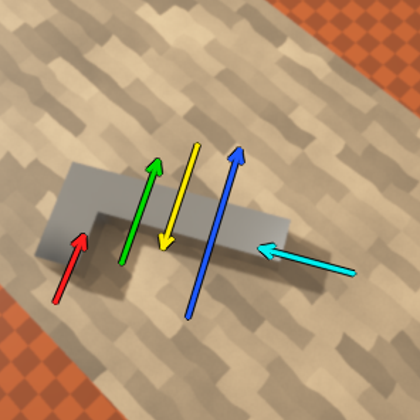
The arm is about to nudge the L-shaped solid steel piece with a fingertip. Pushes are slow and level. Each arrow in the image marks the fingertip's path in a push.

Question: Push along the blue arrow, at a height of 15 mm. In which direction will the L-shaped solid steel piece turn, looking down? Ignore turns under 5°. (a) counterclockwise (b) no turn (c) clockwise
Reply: a
